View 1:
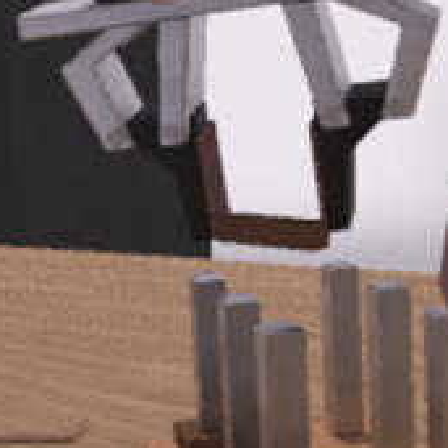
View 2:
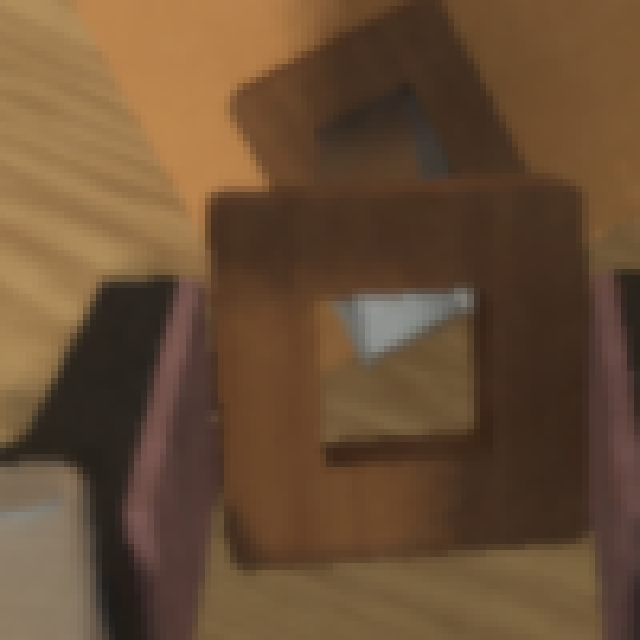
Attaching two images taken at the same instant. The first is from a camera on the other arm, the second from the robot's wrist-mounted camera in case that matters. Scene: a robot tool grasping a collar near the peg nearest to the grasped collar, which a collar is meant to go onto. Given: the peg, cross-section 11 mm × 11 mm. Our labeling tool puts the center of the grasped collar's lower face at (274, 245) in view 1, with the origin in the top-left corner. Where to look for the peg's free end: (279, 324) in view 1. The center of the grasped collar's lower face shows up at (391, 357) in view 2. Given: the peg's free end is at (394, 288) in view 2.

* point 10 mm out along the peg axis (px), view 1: (277, 286)
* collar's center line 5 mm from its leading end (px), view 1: (275, 226)
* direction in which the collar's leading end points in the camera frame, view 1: [-0.08, 0.99, 0.08]
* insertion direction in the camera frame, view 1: [0.06, 0.99, 0.13]
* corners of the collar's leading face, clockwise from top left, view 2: (203, 190), (562, 170), (569, 513), (224, 541)
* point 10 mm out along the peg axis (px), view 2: (397, 323)
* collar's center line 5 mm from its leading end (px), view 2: (401, 372)
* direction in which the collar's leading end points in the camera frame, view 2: [-0.20, -0.24, 0.95]
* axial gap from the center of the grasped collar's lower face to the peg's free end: 21.0 mm
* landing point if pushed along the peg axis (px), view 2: (386, 280)
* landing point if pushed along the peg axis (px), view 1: (277, 323)
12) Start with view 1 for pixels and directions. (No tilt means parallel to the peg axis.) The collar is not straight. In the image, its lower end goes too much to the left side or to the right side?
left
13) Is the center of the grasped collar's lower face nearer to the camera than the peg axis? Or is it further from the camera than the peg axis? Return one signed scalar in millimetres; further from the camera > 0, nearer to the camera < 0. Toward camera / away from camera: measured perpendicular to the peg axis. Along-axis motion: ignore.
+0.8
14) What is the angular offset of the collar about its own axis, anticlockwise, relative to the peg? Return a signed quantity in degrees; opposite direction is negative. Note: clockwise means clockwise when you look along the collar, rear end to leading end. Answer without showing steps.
-25.6
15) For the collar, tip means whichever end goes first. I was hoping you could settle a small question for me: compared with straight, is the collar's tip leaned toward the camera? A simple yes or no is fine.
Yes
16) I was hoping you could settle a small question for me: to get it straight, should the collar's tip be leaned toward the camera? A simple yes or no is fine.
No
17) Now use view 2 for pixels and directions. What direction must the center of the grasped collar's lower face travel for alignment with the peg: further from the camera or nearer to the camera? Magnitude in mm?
further, 0.7 mm
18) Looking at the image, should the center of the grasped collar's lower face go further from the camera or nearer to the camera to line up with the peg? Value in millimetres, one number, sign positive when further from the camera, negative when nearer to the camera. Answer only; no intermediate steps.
+0.7
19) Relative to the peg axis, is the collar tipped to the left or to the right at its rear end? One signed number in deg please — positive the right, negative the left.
+7.2
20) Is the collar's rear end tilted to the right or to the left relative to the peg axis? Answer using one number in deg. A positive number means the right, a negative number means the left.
+7.2
